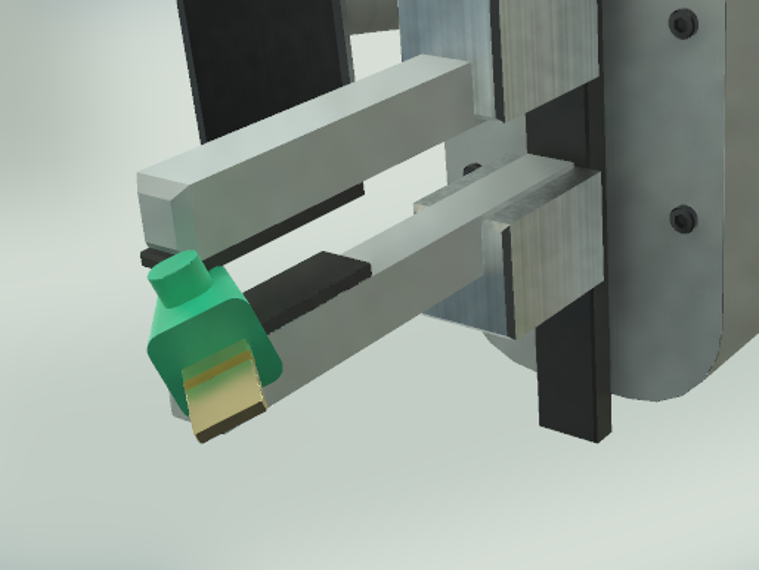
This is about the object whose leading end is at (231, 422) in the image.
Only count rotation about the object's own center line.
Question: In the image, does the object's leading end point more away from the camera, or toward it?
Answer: toward
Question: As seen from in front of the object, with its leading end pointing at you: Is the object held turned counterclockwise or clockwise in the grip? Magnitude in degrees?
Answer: 20° counterclockwise
